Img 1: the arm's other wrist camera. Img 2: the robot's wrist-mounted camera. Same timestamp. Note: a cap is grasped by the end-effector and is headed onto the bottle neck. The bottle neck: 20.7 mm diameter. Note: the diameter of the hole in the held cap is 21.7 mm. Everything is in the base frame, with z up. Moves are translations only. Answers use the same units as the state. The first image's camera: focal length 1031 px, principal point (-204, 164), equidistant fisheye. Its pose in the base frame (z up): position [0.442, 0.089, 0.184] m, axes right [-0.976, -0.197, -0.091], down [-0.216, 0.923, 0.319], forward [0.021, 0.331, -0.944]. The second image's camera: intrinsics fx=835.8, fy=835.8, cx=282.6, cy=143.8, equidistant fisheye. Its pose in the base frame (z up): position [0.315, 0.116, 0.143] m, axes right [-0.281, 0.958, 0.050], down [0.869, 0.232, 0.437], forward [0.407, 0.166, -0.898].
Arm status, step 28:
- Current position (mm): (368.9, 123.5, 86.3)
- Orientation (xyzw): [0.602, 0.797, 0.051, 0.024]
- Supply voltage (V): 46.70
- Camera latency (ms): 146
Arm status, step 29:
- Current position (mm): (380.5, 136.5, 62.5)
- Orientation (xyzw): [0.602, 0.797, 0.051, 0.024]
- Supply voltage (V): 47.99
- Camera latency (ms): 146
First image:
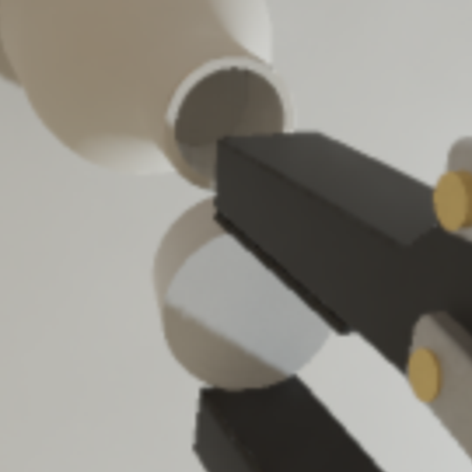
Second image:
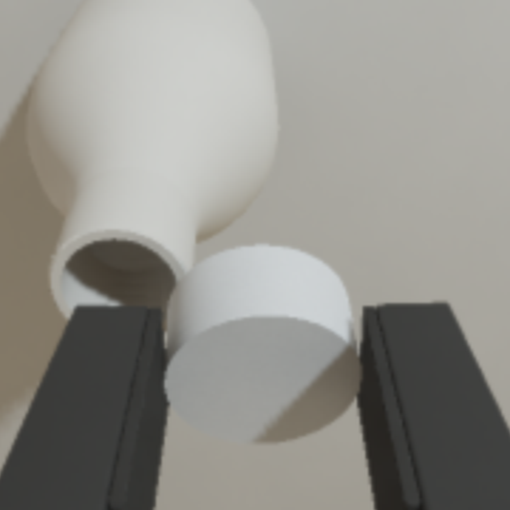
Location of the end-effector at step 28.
(368.9, 123.5, 86.3)

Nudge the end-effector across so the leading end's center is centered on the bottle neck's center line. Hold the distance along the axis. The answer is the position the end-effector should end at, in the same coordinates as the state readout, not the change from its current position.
(385.9, 117.6, 62.5)
